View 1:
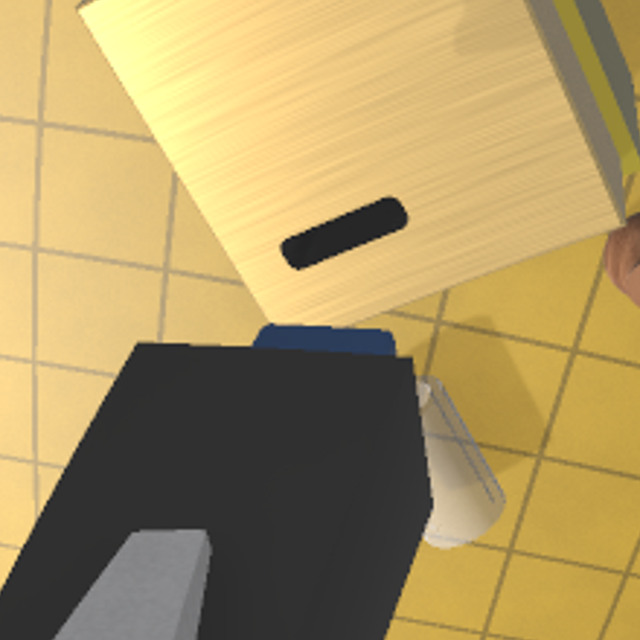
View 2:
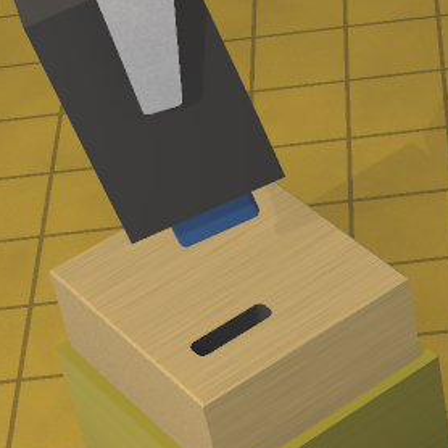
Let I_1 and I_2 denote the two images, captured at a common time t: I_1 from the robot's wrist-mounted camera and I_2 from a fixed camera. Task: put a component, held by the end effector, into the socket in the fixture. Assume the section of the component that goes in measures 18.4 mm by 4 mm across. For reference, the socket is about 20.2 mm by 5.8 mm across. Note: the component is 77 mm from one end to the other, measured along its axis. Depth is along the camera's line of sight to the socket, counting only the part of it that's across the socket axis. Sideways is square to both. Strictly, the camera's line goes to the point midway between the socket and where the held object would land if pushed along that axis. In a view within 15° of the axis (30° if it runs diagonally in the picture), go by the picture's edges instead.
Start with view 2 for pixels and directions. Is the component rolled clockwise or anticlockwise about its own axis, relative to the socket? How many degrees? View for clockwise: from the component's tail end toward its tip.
Clockwise, 21 degrees
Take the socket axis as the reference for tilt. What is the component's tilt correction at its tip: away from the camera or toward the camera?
The tip needs 7° toward the camera.
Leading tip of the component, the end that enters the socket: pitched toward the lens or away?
Away
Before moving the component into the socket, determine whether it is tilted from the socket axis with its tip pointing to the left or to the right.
Right
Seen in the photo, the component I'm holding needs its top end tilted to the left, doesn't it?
No
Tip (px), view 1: (329, 338)
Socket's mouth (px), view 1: (343, 233)
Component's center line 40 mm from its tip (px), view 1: (220, 568)
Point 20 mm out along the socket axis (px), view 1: (321, 301)
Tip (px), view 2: (219, 226)
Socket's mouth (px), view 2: (231, 329)
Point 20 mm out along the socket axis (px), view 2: (215, 261)
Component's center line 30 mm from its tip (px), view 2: (173, 131)
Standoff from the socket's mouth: 29.3 mm
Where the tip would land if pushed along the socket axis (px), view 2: (242, 326)
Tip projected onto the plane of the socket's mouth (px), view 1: (360, 234)
